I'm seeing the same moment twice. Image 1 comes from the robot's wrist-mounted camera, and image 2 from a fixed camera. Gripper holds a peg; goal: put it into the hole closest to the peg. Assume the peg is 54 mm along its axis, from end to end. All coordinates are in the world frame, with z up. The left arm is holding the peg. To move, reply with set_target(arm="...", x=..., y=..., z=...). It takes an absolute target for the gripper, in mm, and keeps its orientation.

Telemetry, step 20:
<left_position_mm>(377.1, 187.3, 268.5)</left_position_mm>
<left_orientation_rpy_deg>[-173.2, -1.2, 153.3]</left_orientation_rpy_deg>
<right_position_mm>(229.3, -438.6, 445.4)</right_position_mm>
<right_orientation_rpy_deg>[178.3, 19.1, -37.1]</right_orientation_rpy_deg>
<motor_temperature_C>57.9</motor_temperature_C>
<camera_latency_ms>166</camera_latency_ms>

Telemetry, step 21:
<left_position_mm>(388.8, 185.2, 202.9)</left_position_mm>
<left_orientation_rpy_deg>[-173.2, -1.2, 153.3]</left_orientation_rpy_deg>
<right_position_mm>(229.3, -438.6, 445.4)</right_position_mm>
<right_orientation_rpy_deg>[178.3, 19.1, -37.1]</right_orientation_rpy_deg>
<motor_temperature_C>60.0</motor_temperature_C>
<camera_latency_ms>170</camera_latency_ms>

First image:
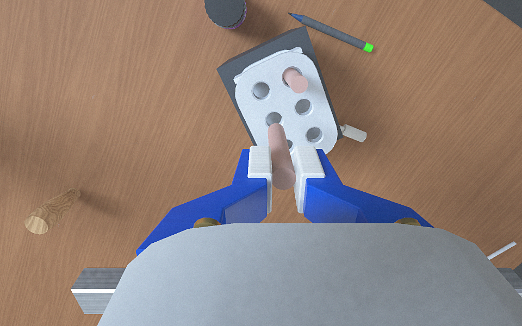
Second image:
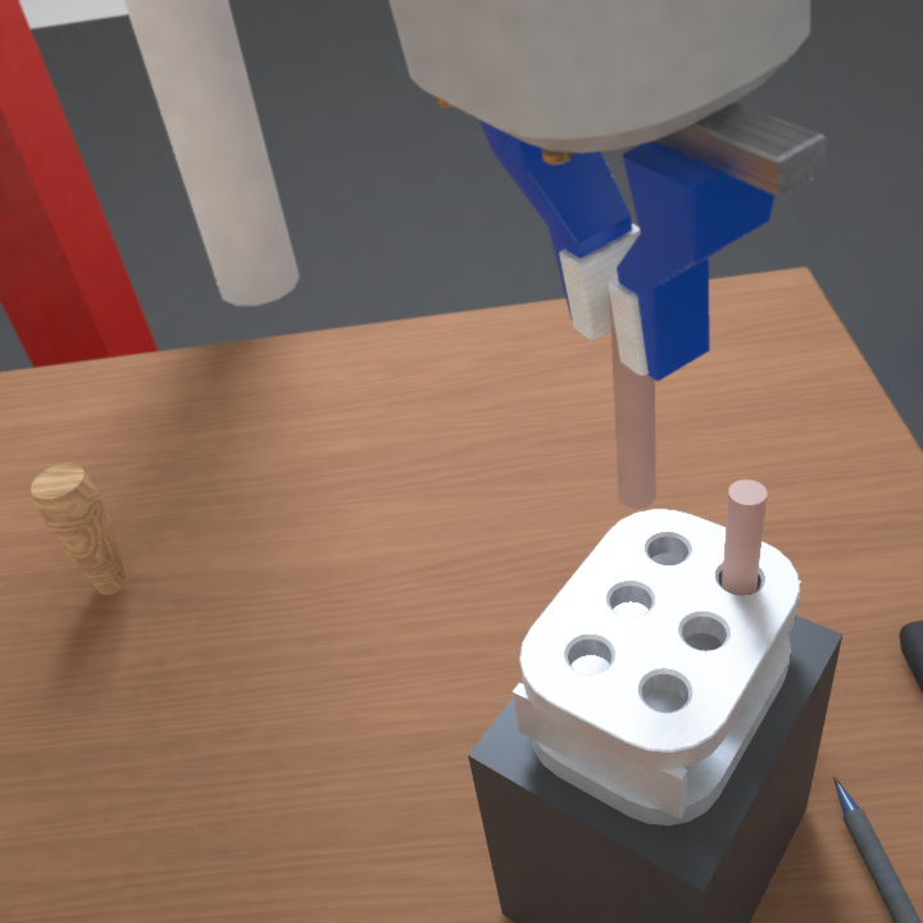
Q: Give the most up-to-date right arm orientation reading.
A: [178.3, 19.1, -37.1]
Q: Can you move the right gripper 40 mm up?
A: set_target(arm="right", x=229.3, y=-438.6, z=485.4)
